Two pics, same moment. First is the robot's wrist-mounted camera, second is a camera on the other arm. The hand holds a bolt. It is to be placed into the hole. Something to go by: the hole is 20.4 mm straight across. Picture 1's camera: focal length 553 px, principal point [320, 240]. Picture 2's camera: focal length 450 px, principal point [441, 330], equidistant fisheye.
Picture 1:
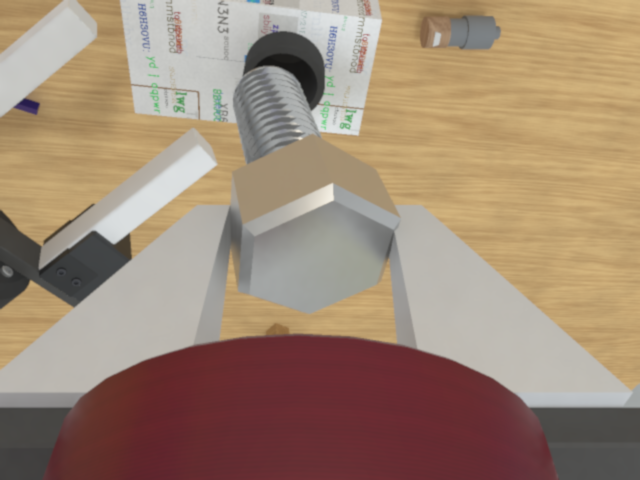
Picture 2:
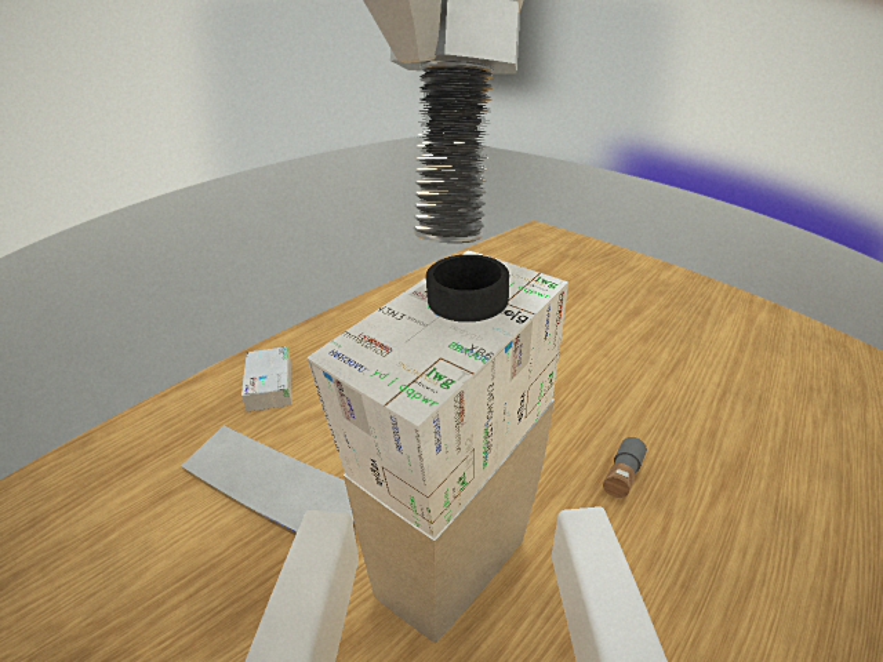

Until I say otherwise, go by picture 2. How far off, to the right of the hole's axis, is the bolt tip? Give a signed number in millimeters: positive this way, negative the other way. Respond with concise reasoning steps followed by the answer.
Leading end at [448, 235], hole at [467, 272]
Gap along the axis ≈ 13.2 mm
Pushed straight in, it lands at [450, 275]
Its miss has a component of 17.3 px left
Scale that way ≈ 3.37 px/mm
Offset = 17.3 / 3.37 = 5.1 mm
Final answer: -5.1
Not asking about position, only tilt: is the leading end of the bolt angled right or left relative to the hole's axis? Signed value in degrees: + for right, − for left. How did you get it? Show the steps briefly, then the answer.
Leading end at [448, 235]
50 mm back along its center line: [457, 56]
If it were straight, that would be at [438, 54]
The difference has a component of 18.6 px right
At about 3.97 px/mm, that's 18.6 / 3.97 = 4.7 mm
Its back end leans asin(4.7 / 50) = 5° that way, so its leading end points left
Final answer: -5
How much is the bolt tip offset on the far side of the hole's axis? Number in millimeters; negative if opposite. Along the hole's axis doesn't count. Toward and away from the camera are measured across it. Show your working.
Picture 2: leading end at [448, 235], hole at [467, 272]
Picture 1: leading end at [266, 97], hole at [283, 85]
Let g be the gap along the axis, d the offset away from picture 2's camera, and s the offset to the right in picture 2
s ≈ -5.1 mm
In picture 2 it looks 10.6 mm out along the axis: 0.87 g + 0.49 d + 0.01 s = 10.6
In picture 1 it looks 3.9 mm out along the axis: 0.5 g - 0.53 d + 0.69 s = 3.9
Solving: g = 13.1 mm, d = -1.6 mm
Final answer: -1.6
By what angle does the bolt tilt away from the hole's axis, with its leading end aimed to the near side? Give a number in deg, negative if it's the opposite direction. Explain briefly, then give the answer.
If it were straight, the bolt would be seen about 65° from end-on
It's seen about 77° from end-on
Its back end leans 77 - 65 = 12° to the far side, so its leading end points to the near side
Final answer: 12
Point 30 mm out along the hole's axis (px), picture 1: [279, 143]
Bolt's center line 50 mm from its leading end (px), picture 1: [303, 211]
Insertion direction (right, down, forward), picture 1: [-0.01, -0.71, 0.70]
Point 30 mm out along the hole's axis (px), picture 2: [464, 176]
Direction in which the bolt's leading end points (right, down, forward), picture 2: [-0.04, 0.90, 0.42]
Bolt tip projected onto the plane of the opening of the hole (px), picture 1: [269, 74]
